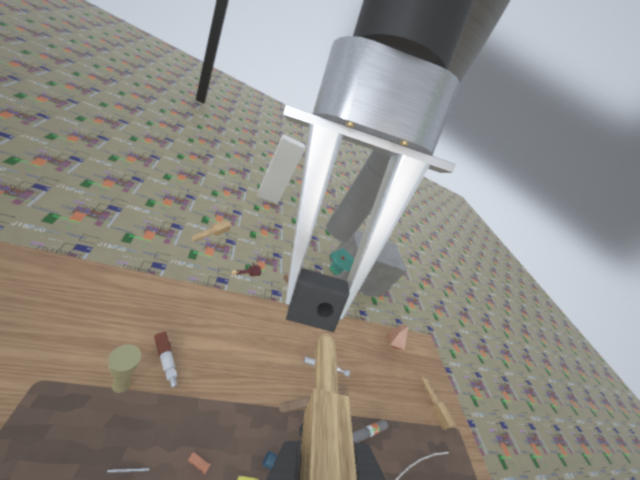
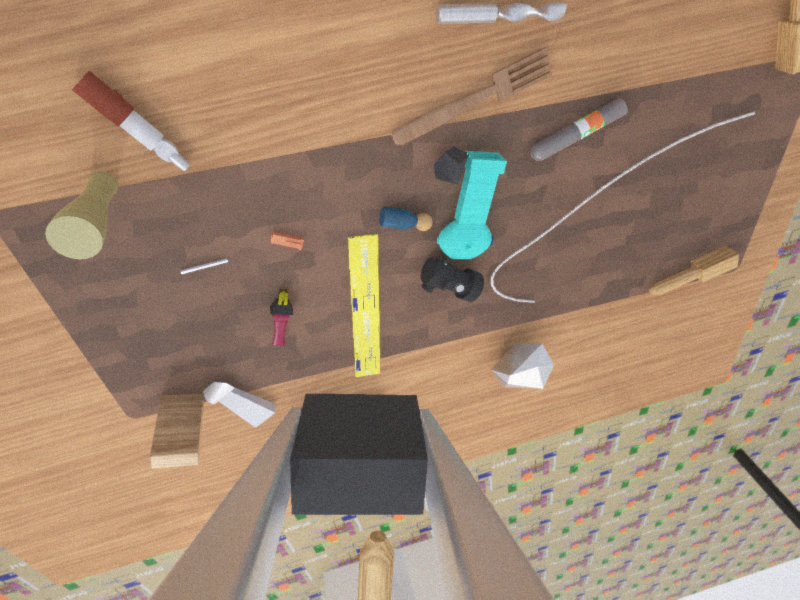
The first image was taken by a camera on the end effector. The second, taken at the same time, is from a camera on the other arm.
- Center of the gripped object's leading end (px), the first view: (325, 336)
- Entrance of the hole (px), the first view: (325, 310)
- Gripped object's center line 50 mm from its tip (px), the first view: (326, 411)
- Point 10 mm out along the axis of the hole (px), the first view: (325, 318)
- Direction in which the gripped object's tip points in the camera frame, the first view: [0.01, -0.33, 0.94]
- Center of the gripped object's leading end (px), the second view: (378, 536)
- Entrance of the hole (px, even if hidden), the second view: (376, 482)
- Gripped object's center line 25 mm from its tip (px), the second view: (374, 593)
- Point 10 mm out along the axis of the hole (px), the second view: (375, 508)
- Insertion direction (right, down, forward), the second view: [0.05, -0.94, -0.33]
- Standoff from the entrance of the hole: 24.1 mm
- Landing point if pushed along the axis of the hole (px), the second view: (380, 476)
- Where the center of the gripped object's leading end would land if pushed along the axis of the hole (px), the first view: (325, 313)
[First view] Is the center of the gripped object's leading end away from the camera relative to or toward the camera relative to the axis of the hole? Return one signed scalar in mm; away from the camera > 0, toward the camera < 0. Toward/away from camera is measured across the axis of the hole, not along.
3.0
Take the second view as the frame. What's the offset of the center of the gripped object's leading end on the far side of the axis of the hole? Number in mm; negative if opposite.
2.8
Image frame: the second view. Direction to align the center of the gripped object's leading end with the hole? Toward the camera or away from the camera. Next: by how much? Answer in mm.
Toward, 2.8 mm
